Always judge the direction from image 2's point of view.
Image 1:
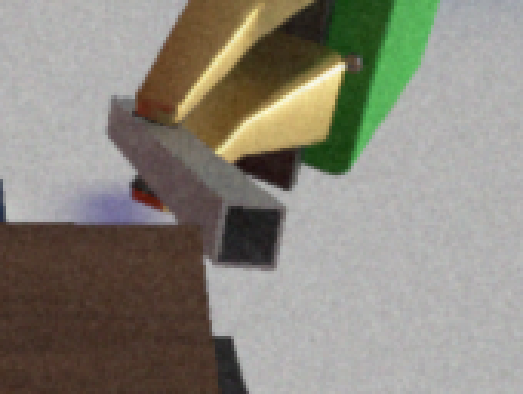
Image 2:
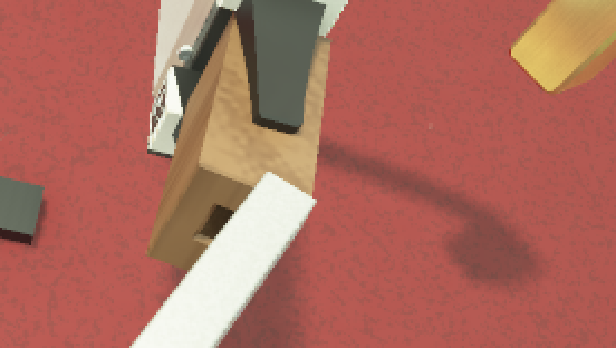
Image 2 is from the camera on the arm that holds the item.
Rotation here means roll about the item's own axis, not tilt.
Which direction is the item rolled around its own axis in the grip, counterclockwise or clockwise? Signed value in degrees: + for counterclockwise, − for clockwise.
10.9
